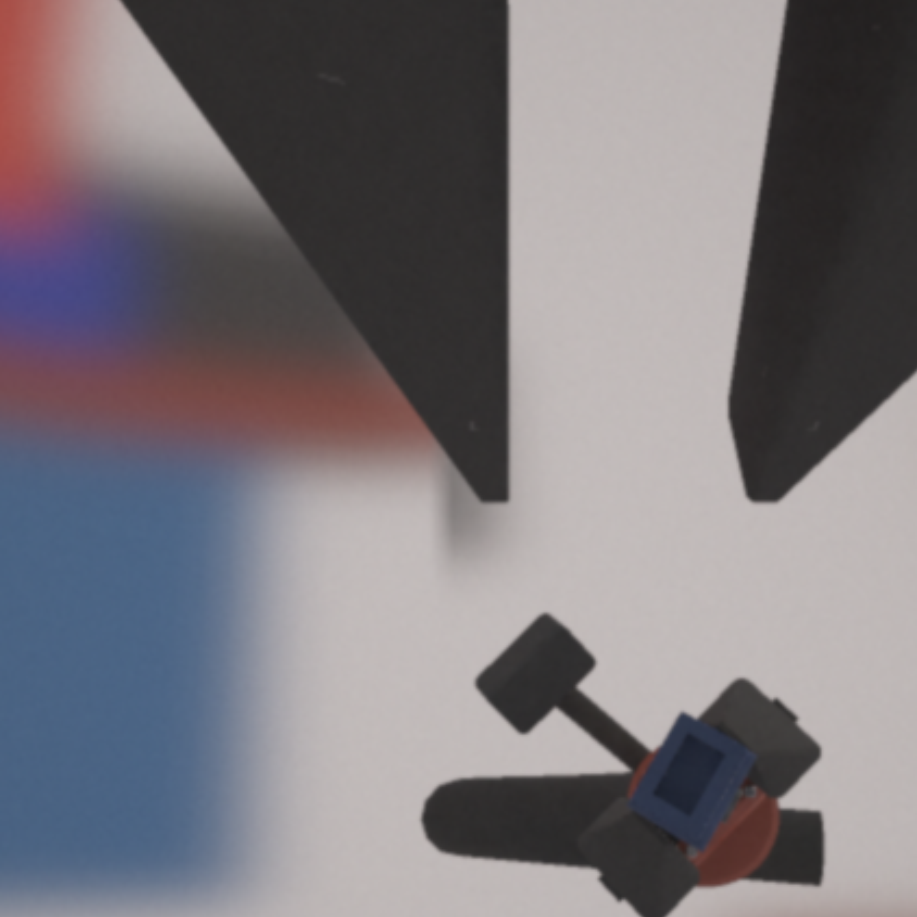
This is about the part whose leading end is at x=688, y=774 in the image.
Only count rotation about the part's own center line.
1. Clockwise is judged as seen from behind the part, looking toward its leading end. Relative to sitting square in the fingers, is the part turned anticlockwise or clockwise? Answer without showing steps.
clockwise
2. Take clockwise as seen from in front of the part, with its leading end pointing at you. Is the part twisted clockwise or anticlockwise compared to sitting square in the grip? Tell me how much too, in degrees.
14 deg anticlockwise
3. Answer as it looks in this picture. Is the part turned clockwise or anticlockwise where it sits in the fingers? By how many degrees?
14 deg anticlockwise
